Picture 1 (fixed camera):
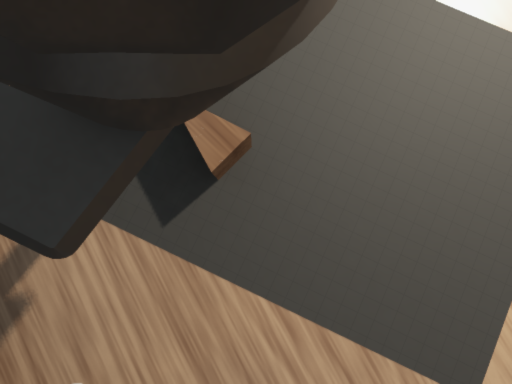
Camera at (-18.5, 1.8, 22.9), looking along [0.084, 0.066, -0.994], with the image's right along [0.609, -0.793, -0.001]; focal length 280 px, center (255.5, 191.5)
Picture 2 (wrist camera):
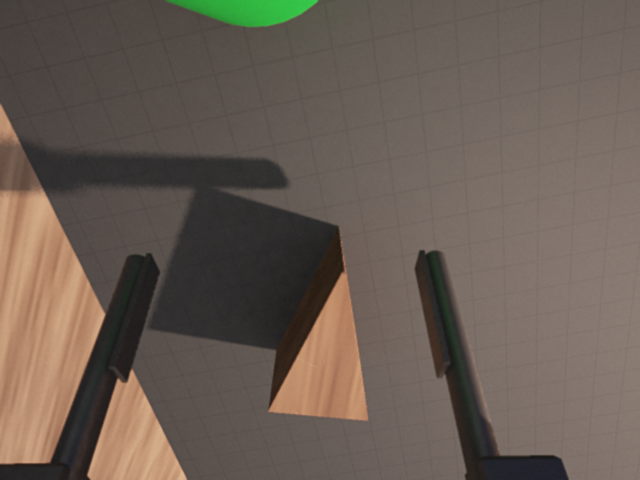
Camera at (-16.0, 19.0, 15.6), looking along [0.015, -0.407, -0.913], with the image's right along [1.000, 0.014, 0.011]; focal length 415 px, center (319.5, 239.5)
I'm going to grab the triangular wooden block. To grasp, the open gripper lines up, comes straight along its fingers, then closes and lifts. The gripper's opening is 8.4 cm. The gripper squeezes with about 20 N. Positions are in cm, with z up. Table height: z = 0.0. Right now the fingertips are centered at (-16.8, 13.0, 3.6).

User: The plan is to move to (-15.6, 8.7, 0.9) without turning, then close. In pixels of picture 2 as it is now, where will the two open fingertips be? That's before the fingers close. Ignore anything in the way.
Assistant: (222, 322) and (419, 319)

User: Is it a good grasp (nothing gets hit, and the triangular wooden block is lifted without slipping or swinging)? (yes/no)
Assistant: yes
